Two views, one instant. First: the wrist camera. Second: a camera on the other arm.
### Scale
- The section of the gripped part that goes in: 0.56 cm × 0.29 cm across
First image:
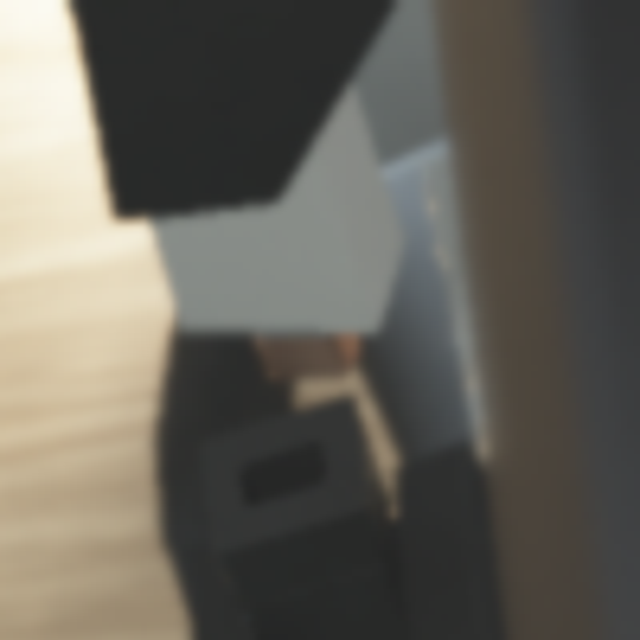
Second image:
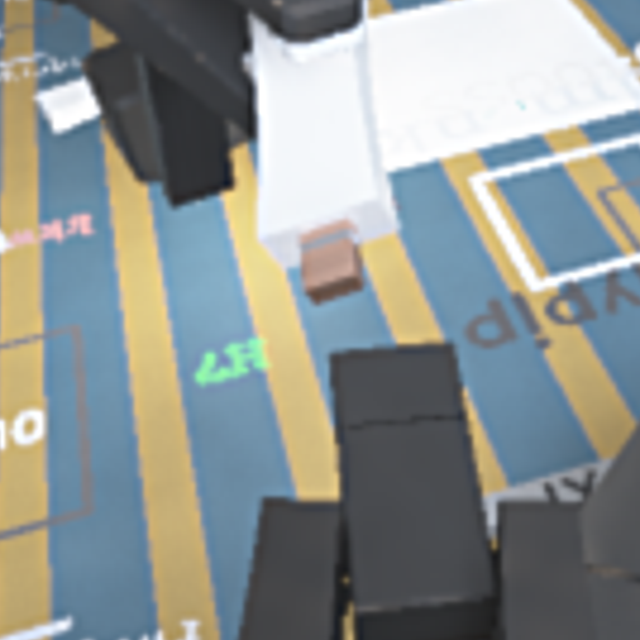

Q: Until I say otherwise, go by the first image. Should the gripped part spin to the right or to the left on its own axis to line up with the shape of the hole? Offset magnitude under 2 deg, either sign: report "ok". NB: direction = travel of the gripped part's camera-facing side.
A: Right
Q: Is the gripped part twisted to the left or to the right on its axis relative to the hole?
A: Left
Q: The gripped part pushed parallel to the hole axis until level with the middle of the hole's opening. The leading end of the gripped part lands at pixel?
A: (345, 447)
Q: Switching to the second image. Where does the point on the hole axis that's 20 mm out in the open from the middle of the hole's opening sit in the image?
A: (370, 217)
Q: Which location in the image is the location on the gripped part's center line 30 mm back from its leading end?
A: (314, 71)
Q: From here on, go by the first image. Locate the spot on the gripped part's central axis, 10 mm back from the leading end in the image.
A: (278, 248)
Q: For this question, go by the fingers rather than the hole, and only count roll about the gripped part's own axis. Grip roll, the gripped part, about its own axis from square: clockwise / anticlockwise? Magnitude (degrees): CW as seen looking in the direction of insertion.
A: Clockwise, 22 deg
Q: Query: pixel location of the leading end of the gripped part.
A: (314, 360)
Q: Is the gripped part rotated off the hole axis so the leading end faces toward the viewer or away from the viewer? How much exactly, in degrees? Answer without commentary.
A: Toward, 5 deg
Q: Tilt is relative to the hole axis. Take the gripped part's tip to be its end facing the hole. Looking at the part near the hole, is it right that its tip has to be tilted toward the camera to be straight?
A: No
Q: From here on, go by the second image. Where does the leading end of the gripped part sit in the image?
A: (334, 290)
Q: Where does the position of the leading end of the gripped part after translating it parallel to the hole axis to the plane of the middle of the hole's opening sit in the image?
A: (342, 377)
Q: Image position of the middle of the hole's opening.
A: (392, 375)
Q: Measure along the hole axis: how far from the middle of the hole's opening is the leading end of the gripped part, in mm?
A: 10.3 mm
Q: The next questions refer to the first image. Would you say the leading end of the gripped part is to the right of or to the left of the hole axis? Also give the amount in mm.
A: Right, 4.4 mm
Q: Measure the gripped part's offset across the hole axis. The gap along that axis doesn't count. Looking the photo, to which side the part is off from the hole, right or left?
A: Right
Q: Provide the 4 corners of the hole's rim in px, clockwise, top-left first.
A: (239, 465), (322, 438), (327, 482), (243, 509)
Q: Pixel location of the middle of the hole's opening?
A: (282, 474)
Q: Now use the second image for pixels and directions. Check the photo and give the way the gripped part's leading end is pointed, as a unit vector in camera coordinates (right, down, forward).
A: [0.13, 0.77, -0.62]
